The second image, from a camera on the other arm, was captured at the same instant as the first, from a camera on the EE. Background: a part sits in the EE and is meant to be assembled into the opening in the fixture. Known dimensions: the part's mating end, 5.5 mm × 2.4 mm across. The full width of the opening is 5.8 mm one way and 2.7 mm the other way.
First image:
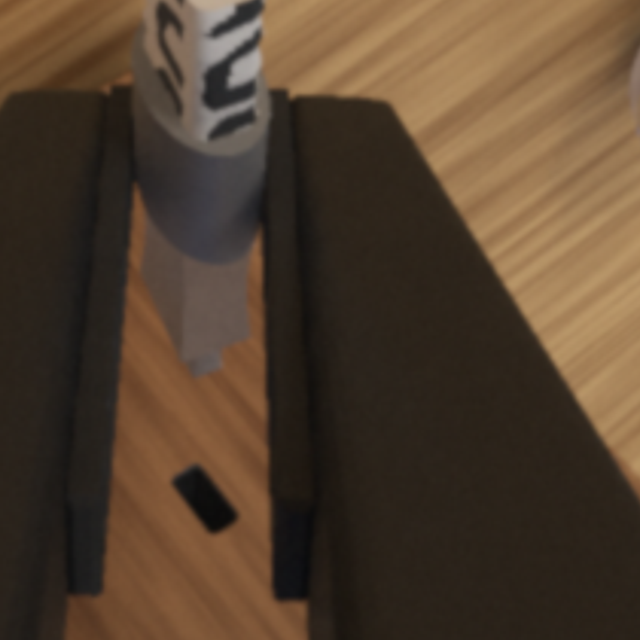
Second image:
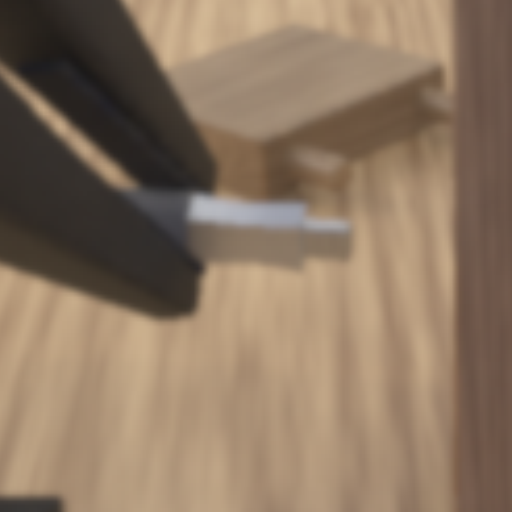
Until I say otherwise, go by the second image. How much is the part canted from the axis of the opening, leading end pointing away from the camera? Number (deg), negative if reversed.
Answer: 3

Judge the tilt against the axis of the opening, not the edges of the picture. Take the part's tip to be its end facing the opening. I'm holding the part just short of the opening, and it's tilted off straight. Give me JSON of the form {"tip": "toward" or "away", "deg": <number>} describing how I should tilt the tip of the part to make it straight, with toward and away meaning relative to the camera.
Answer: {"tip": "toward", "deg": 3}

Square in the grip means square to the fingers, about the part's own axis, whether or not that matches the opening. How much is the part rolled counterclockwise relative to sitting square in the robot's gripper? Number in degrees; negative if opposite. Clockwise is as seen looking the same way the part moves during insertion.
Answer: 24

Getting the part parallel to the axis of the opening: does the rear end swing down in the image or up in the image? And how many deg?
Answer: down, 2°

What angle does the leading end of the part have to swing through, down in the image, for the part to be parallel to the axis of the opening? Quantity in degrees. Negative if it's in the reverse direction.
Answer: -2

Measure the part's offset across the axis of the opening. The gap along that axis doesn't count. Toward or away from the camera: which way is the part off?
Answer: Away from the camera

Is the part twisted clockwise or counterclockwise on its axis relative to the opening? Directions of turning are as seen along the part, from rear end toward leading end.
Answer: clockwise
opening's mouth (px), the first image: (204, 498)
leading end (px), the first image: (193, 344)
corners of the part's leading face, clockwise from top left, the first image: (164, 319), (193, 308), (222, 369), (192, 380)
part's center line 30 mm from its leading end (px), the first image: (198, 114)
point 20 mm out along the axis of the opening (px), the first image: (207, 373)
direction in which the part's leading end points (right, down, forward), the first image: [-0.01, 0.58, 0.81]
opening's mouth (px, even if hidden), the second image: (466, 224)
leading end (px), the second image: (350, 242)
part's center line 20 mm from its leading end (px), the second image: (204, 230)
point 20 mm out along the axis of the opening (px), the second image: (319, 218)
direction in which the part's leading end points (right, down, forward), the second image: [0.99, 0.07, 0.08]
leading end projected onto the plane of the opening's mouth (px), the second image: (467, 246)
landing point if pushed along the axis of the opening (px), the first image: (192, 446)
